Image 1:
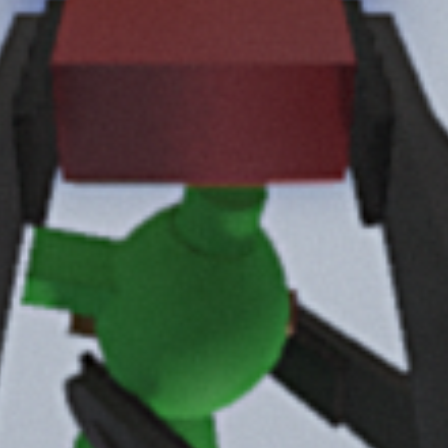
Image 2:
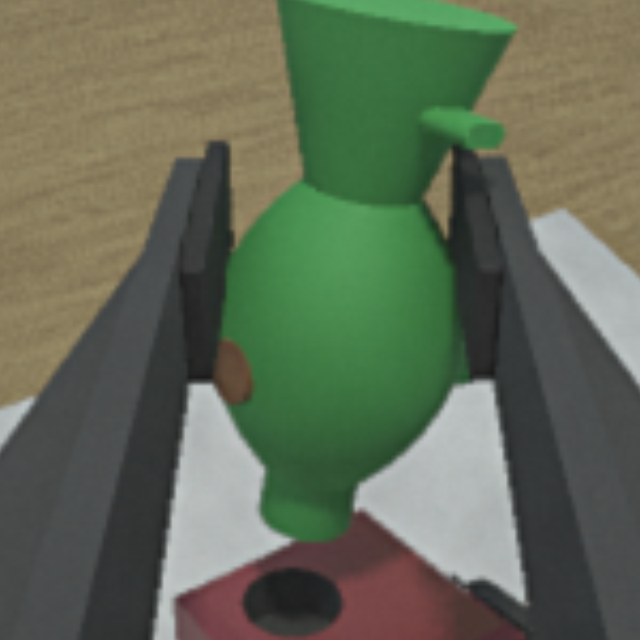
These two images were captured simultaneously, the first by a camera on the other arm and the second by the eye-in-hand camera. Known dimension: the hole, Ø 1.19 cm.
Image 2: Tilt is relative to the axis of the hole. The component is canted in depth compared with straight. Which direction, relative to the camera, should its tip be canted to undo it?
Away from the camera
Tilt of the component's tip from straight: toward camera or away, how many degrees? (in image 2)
Toward, 9°
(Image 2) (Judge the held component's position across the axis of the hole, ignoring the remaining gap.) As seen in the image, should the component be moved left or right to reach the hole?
Left
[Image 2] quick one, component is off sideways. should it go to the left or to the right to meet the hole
to the left
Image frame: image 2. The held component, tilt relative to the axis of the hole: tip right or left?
left
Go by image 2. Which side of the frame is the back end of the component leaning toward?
Right
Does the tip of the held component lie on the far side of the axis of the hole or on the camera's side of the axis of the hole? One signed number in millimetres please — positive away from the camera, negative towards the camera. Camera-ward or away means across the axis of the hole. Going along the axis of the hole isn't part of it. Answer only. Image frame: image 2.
0.7
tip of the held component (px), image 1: (228, 183)
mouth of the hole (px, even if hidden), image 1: (242, 96)
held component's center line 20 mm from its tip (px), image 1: (195, 296)
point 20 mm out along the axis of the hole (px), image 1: (239, 230)
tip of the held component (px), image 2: (304, 518)
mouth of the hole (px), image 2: (292, 601)
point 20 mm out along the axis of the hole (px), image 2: (293, 469)
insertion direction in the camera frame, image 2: [-0.03, 0.90, 0.44]
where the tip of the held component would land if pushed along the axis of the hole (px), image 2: (303, 597)
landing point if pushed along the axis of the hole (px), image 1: (229, 97)
